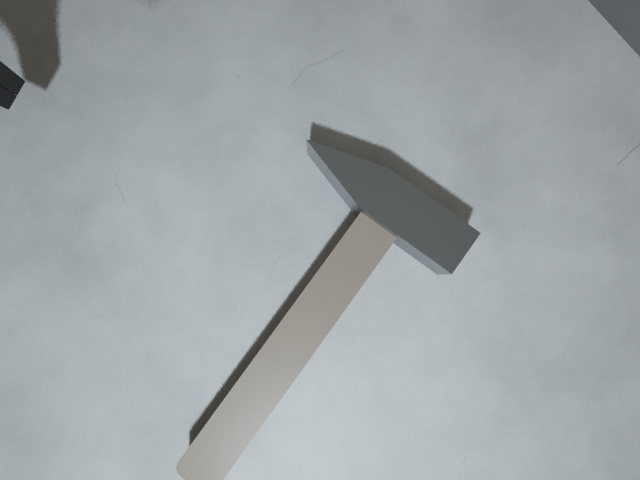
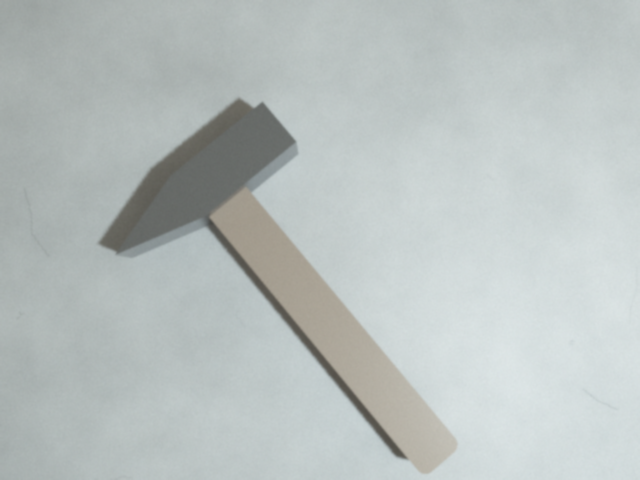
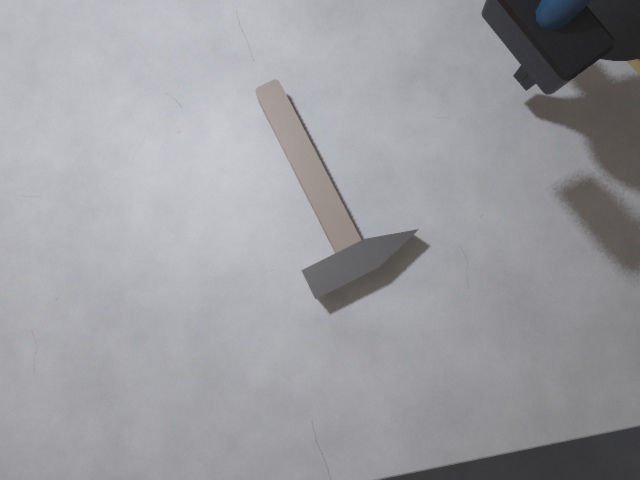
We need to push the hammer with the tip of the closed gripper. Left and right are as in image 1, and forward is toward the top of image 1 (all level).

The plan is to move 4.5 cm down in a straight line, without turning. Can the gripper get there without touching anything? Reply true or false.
false
